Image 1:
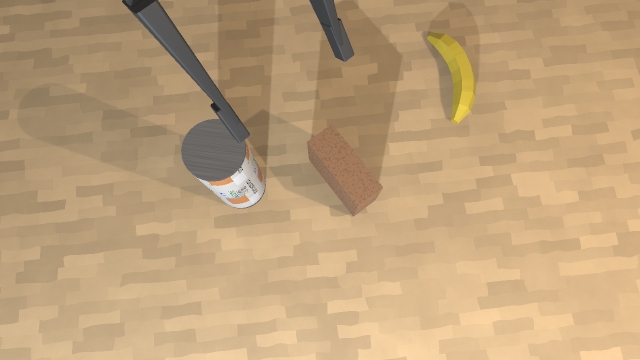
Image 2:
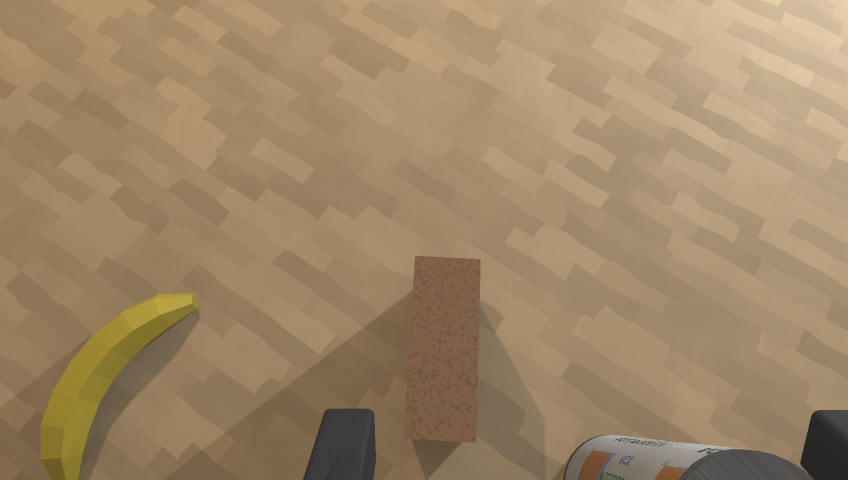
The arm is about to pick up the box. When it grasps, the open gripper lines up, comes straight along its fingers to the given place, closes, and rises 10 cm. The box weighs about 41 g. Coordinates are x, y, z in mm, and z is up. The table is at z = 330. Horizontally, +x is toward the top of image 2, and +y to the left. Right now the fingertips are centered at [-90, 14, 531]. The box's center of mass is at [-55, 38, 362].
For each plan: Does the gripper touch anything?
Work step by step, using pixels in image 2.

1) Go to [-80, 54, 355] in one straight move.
Path of the gripper's tip: [588, 437] to [413, 403]
Height above the table: 201 mm to 25 mm
Nothing is in the way.
Answer: No.
